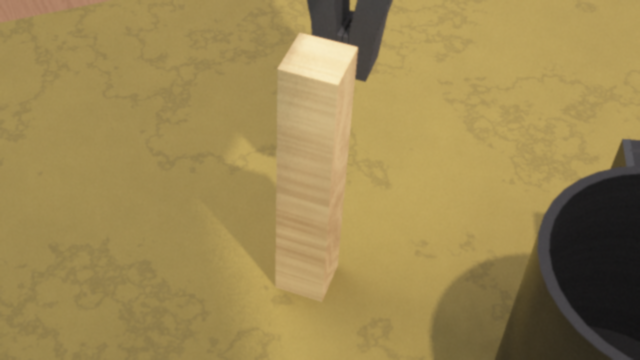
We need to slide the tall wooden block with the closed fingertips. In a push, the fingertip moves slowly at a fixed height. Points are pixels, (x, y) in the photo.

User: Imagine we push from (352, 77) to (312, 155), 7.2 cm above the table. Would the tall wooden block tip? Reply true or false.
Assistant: true

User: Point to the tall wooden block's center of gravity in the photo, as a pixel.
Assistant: (311, 180)
